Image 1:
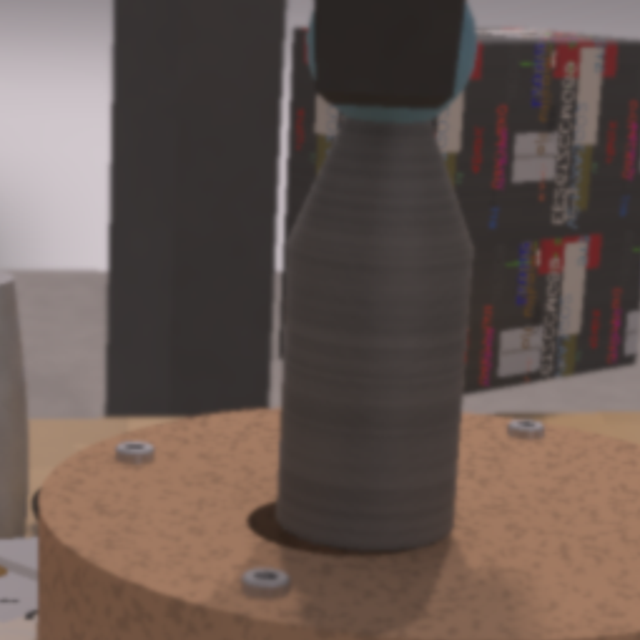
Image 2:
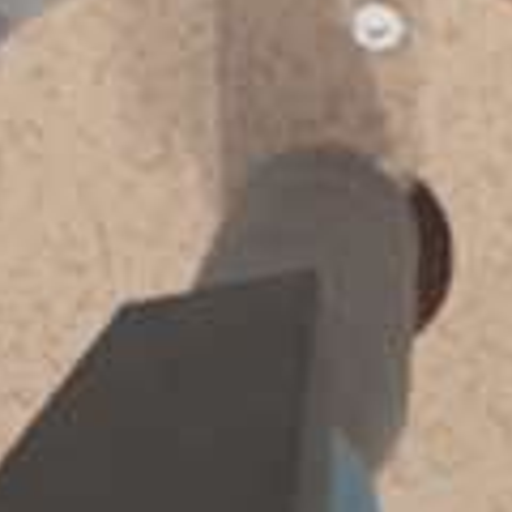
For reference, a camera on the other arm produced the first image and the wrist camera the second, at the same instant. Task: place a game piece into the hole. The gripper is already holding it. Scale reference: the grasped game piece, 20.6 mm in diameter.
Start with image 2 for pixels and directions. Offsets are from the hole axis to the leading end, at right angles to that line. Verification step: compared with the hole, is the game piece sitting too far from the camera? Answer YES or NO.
NO
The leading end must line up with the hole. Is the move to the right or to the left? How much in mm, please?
3.2 mm right
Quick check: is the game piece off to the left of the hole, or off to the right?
It's off to the left.
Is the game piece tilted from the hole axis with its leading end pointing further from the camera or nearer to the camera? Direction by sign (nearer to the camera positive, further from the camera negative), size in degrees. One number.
-0.7
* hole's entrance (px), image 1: (342, 524)
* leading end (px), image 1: (364, 523)
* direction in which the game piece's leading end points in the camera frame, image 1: [-0.04, 0.97, 0.25]
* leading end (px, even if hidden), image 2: (319, 242)
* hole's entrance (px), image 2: (348, 254)
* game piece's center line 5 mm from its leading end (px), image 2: (315, 260)
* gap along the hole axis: 1.0 mm
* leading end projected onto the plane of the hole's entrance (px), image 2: (320, 238)
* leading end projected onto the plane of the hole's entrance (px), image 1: (364, 531)
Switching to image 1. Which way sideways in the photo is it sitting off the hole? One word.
right
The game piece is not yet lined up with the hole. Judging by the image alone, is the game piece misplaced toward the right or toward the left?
Toward the right
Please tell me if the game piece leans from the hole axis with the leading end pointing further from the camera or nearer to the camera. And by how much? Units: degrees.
0.8° further
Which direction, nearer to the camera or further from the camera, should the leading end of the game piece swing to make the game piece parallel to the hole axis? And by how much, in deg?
0.8° nearer
